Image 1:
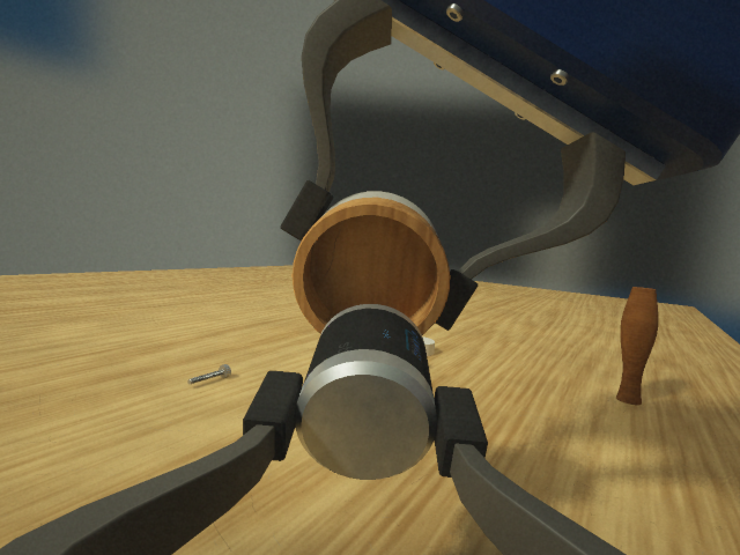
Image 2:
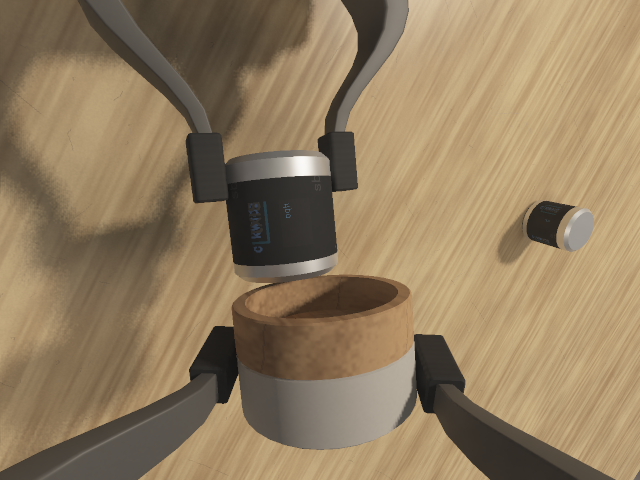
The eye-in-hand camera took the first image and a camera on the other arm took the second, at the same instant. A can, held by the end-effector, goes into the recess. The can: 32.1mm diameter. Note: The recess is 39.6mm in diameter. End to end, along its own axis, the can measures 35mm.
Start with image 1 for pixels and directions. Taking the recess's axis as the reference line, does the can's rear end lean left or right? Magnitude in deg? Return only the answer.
1 degree right
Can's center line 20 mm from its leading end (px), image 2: (281, 208)
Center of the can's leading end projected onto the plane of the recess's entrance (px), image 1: (372, 345)
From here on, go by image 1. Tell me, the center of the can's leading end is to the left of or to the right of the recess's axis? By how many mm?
3.3 mm right
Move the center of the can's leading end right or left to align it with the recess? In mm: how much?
3.3 mm left
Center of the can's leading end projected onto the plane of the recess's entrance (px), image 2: (288, 281)
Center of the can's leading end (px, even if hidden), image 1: (371, 350)
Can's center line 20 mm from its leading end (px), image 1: (368, 389)
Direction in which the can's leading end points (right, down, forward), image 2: [0.09, 0.99, 0.11]
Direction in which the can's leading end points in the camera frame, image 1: [0.05, -0.33, 0.94]
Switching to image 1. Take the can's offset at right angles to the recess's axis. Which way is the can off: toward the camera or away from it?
Away from the camera, 20.3 mm.
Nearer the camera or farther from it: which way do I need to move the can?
Nearer the camera.
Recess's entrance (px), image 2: (321, 293)
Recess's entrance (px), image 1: (370, 282)
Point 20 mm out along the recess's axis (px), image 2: (315, 217)
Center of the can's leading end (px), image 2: (287, 271)
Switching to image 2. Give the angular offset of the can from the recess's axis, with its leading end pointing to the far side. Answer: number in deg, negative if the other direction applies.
0
